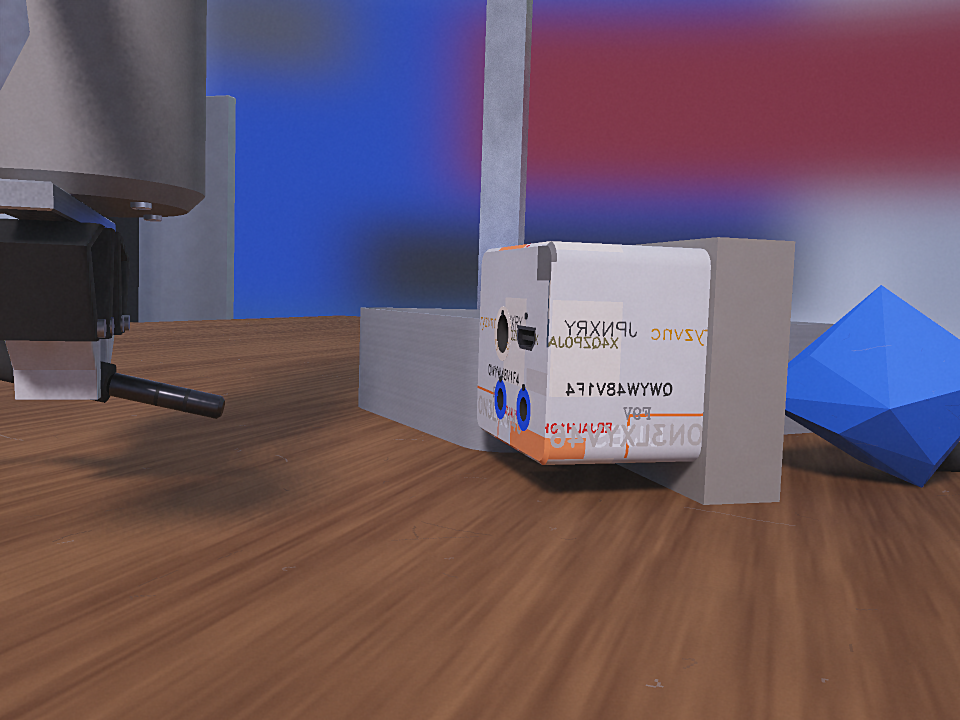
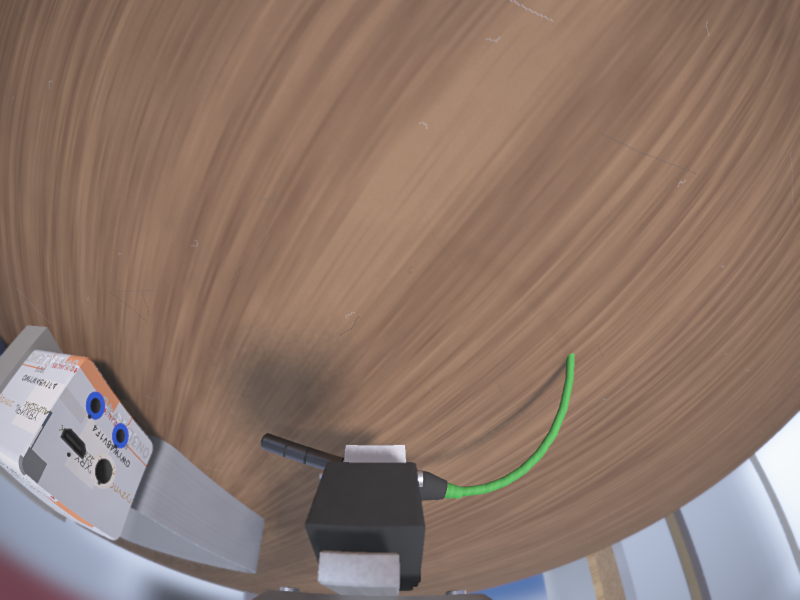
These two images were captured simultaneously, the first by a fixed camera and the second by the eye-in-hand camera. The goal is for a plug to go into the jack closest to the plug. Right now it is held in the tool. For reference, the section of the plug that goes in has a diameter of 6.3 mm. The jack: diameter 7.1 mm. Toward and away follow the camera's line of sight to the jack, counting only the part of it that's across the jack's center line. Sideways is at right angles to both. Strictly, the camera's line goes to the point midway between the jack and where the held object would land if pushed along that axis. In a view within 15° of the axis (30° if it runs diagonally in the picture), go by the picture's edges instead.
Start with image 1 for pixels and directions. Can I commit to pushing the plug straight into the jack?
No. Swing the plug's back end 13 deg toward the bottom of the picture and 7 deg nearer to the camera, pivoting on its tip. Shift the plug 0.8 mm toward the bottom of the picture and 5.1 mm nearer to the camera. Then slide it straight in.
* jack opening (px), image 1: (523, 409)
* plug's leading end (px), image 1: (222, 408)
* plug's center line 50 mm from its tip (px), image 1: (31, 366)
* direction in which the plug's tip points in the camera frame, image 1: [0.96, 0.23, 0.13]
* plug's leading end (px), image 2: (263, 440)
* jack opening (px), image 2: (95, 405)
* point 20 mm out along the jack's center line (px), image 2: (124, 412)
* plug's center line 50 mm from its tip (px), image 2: (401, 481)
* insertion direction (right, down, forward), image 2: [-1.00, 0.01, -0.01]
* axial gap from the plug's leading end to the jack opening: 83.9 mm
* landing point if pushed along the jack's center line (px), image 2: (101, 413)
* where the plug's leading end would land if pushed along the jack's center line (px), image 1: (517, 406)

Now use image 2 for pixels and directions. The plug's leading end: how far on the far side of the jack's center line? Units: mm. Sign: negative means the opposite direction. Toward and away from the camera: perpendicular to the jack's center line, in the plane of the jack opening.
4.4

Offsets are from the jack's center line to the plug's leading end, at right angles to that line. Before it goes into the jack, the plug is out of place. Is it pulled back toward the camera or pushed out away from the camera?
Pushed out
